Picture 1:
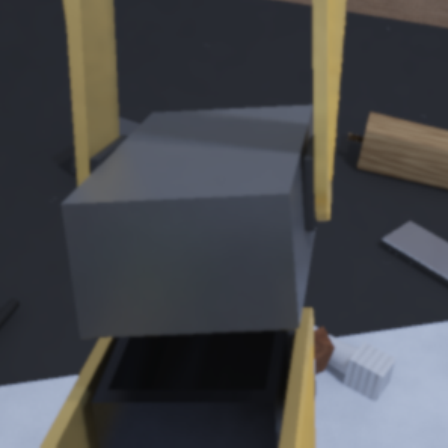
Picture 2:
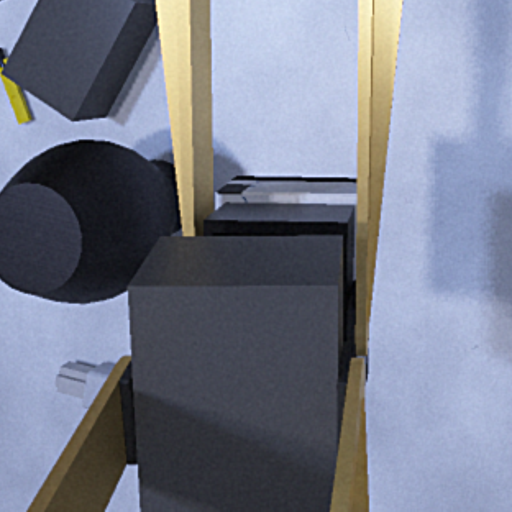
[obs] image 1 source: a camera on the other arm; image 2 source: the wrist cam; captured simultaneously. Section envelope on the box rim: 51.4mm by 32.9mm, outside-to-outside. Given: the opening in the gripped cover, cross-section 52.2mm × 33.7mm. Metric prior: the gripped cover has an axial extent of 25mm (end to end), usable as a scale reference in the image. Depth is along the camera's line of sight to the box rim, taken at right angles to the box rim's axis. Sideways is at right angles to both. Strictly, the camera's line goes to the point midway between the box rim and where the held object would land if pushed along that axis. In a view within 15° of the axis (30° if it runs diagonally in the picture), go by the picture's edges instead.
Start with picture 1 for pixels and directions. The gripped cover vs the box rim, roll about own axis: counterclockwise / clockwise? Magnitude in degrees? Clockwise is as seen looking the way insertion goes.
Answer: 0°

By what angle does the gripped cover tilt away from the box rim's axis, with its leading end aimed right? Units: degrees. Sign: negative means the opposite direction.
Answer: 1

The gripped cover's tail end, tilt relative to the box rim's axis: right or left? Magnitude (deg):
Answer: left, 1°

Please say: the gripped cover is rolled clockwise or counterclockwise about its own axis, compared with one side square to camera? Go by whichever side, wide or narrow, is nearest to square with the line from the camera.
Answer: clockwise

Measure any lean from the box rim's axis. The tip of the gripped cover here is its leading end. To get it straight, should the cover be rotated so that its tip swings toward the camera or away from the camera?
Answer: Away from the camera

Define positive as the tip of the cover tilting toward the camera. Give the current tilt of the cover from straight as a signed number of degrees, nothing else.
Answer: 9

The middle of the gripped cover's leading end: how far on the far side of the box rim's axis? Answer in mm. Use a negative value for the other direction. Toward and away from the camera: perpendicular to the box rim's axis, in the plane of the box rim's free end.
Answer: 1.7

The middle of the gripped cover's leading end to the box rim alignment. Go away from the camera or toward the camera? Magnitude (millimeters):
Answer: toward, 1.7 mm

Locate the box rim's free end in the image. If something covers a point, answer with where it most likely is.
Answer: (210, 309)

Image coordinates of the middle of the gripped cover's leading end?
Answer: (220, 260)

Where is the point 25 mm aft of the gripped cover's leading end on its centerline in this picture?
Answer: (208, 146)

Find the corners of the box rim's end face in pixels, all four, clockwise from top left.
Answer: (161, 239), (298, 239), (274, 402), (91, 402)

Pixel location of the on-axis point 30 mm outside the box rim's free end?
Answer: (198, 184)

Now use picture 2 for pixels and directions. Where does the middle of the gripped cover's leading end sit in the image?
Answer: (255, 357)

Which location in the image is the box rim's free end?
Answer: (274, 331)

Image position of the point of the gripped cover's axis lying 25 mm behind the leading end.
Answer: (237, 423)

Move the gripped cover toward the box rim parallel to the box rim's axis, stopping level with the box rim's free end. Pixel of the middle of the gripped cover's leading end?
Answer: (264, 340)

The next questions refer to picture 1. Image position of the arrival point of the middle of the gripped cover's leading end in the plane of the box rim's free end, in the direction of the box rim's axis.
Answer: (223, 302)
